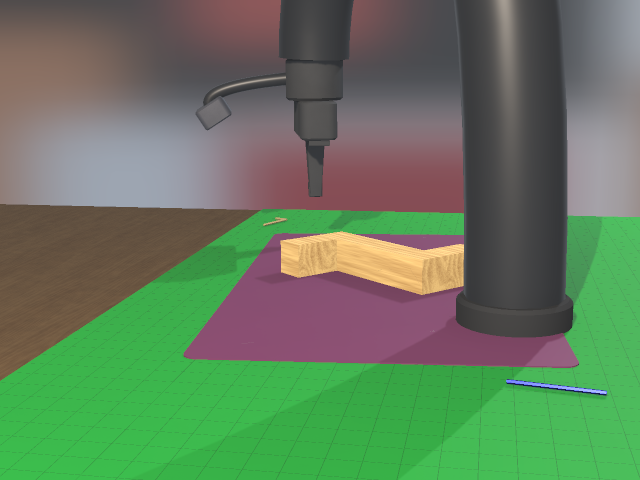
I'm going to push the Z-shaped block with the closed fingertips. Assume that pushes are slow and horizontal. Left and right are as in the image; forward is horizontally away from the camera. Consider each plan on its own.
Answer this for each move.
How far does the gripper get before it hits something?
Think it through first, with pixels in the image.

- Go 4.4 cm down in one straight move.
Path of the gripper's tip: (315, 195) to (315, 234)
Height above the table: 5.3 cm to 0.9 cm
Nothing is in the way.
Answer: All the way

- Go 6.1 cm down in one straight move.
Path of the gripper's tip: (315, 195) to (315, 249)
Height above the table: 5.3 cm to -0.8 cm
After 5.4 cm, a finger hits the table at (309, 242).
Answer: About 5.4 cm

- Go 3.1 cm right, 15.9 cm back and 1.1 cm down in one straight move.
Path of the gripper's tip: (315, 195) to (347, 231)
Height above the table: 5.3 cm to 4.2 cm
Nothing is in the way.
Answer: All the way

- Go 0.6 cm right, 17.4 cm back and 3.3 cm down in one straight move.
Path of the gripper's tip: (315, 195) to (321, 258)
Height above the table: 5.3 cm to 2.0 cm
After 11.5 cm, a finger hits the Z-shaped block at (319, 234).
Answer: About 11.5 cm

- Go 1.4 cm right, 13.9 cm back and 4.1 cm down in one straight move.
Path of the gripper's tip: (315, 195) to (329, 258)
Height above the table: 5.3 cm to 1.2 cm
After 10.6 cm, a finger hits the Z-shaped block at (331, 233).
Answer: About 10.6 cm
